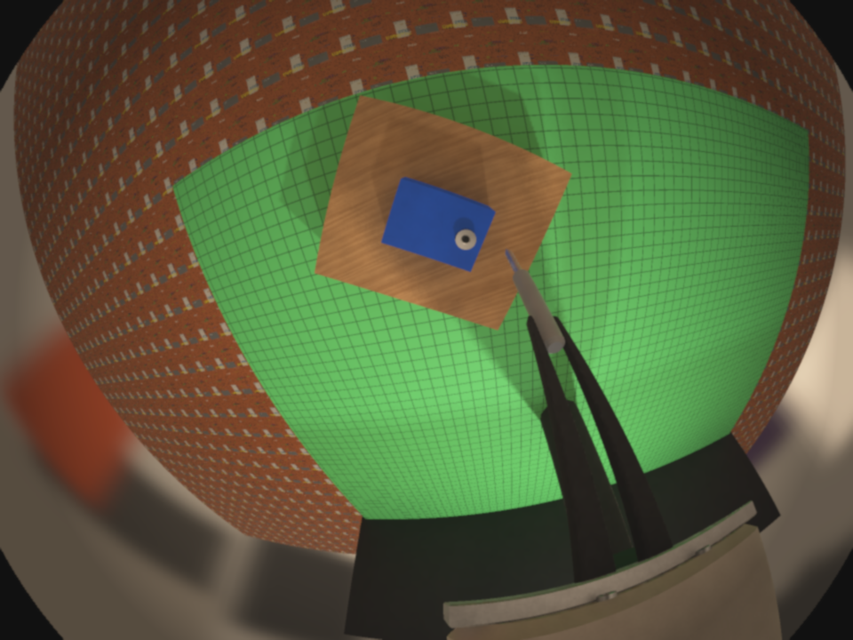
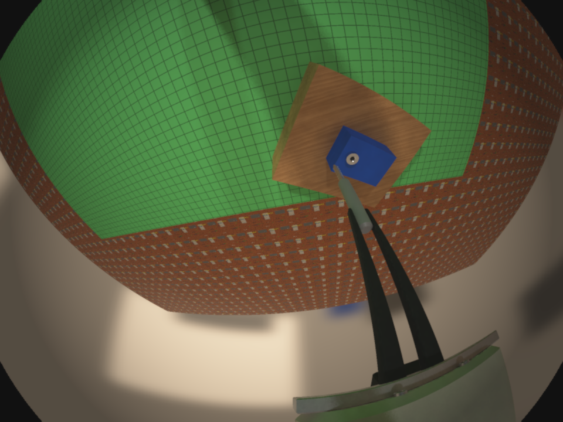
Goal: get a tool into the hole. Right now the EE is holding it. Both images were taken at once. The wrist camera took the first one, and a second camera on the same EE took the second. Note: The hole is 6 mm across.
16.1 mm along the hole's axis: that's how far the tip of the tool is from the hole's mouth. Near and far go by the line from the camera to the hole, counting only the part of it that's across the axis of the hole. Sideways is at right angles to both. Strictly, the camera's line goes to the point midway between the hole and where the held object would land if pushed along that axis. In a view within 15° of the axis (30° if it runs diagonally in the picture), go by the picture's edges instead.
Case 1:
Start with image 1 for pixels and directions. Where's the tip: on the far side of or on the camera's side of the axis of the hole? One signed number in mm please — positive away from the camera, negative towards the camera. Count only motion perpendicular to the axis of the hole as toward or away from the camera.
16
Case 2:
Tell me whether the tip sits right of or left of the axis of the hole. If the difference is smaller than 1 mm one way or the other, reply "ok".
right
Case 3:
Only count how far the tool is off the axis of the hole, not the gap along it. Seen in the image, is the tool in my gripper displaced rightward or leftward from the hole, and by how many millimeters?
Rightward, 23 mm
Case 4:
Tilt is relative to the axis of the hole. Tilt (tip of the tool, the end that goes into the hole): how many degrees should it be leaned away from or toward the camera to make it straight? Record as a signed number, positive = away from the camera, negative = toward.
8°
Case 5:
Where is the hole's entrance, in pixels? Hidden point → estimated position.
(465, 239)
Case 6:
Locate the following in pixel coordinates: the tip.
(506, 248)
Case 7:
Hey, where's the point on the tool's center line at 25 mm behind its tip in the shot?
(514, 264)
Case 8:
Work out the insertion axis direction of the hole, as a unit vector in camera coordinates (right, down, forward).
[0.03, -0.50, 0.87]
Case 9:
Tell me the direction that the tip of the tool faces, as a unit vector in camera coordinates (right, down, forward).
[0.00, -0.61, 0.79]
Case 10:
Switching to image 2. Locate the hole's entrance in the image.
(352, 159)
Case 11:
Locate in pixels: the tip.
(333, 164)
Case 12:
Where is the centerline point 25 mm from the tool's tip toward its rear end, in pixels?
(339, 175)
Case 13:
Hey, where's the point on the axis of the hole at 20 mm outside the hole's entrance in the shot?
(358, 168)
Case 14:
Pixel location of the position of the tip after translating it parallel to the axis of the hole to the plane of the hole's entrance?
(330, 157)
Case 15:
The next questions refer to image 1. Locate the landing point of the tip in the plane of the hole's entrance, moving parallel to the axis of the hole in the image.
(501, 243)
